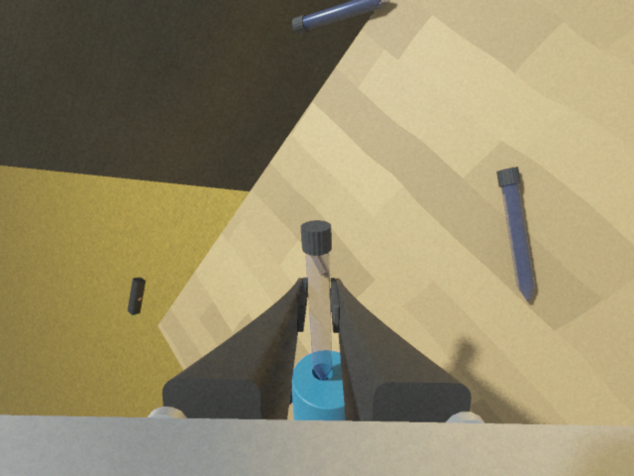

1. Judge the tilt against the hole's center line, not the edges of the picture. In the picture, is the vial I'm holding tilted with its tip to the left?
No
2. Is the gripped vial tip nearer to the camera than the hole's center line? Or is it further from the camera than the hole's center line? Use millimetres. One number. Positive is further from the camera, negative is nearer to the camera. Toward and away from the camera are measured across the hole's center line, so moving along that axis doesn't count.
-4.8
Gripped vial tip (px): (323, 378)
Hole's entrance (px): (322, 371)
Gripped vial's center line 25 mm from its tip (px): (321, 342)
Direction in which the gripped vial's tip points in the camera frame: [0.04, 0.90, 0.43]
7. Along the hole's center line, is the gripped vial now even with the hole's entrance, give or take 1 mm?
Yes
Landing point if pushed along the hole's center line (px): (323, 379)
